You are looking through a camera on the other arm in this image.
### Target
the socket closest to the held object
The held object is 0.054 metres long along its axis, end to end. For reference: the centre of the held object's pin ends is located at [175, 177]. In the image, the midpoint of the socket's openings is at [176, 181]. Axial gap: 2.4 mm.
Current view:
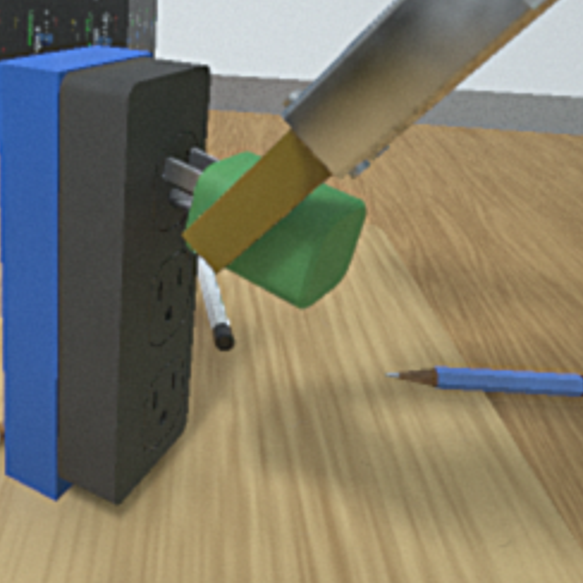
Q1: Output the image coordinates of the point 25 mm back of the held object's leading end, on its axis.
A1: [244, 211]

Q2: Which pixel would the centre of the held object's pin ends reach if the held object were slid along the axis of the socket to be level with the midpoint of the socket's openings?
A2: [168, 176]

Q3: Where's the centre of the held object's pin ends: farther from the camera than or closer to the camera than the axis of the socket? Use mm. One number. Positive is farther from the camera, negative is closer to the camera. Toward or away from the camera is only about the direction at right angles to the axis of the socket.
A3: -6.7

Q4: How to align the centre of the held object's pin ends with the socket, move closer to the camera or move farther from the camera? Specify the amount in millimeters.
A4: 6.7 mm farther

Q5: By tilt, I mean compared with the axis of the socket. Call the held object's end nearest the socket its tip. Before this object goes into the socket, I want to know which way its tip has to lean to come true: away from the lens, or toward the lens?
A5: Toward the lens
